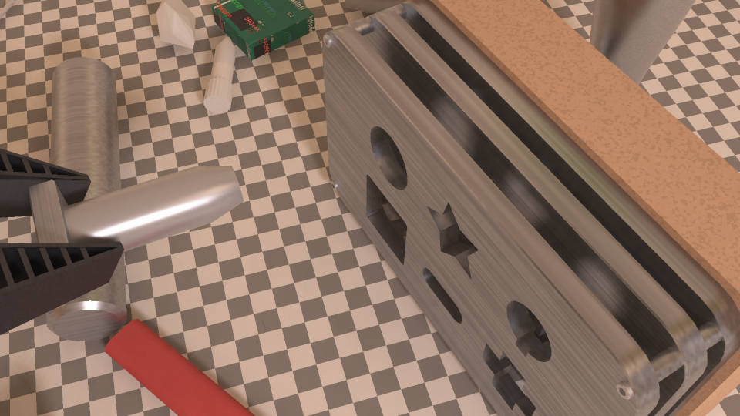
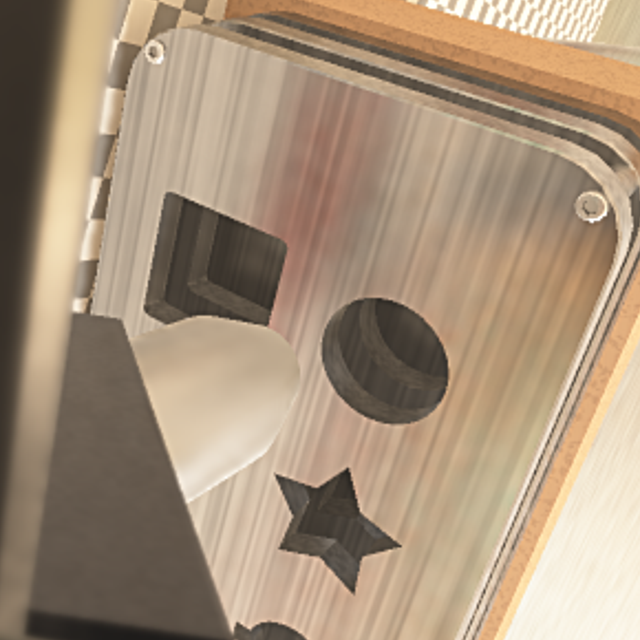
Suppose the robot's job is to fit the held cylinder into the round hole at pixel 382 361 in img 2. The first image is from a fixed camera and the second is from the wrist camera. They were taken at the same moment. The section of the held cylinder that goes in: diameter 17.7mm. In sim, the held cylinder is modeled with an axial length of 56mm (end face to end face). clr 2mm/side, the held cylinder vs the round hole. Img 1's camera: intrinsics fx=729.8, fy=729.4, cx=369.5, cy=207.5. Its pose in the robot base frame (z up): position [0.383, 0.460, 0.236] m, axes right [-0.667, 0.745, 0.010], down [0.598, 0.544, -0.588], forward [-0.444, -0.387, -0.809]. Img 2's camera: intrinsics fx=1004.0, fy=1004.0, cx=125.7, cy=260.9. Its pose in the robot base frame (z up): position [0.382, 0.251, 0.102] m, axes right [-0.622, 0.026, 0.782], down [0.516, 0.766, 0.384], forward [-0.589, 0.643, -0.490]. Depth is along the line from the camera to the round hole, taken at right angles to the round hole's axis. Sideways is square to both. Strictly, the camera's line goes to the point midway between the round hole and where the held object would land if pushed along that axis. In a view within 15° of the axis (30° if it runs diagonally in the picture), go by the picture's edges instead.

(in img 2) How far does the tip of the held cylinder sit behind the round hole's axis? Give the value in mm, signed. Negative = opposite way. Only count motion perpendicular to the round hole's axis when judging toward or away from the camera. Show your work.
Img 2: tip at (257, 371), round hole at (382, 361)
Img 1: tip at (237, 183), round hole at (388, 158)
Let g be the gap along the axis, d the offset away from img 2's camera, and s the offset downward in img 2
s ≈ -9.4 mm
In img 2 it looks 12.0 mm out along the axis: 0.54 g + 0.84 d + 0.04 s = 12.0
In img 1 it looks 45.0 mm out along the axis: 0.93 g - 0.03 d - 0.36 s = 45.0
Solving: g = 44.3 mm, d = -13.7 mm
Answer: -13.7

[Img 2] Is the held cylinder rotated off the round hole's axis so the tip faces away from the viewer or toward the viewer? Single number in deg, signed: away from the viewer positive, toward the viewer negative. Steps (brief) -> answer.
If it were straight, the held cylinder would be seen about 38° from end-on
It's seen about 32° from end-on
Its tail end leans 38 - 32 = 6° toward the viewer, so its tip points away from the viewer
Answer: +6

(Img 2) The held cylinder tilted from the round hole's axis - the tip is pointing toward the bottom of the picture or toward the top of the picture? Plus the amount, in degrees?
Down, 4°

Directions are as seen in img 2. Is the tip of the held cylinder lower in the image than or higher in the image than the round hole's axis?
Higher
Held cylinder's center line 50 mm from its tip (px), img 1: (70, 236)
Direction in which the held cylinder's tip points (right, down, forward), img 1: [0.92, -0.32, 0.23]
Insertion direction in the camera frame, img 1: [0.85, -0.42, 0.31]
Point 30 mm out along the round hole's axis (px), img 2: (293, 437)
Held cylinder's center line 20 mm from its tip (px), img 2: (166, 414)
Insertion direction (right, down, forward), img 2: [0.60, -0.27, 0.75]
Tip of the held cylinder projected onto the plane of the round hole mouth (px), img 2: (401, 269)
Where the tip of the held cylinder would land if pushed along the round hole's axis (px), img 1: (361, 128)

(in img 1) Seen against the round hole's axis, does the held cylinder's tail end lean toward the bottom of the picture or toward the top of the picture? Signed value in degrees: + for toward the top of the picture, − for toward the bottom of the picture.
+6

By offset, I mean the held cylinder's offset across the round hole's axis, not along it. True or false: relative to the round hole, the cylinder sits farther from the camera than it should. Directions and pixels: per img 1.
True

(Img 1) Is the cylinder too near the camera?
No
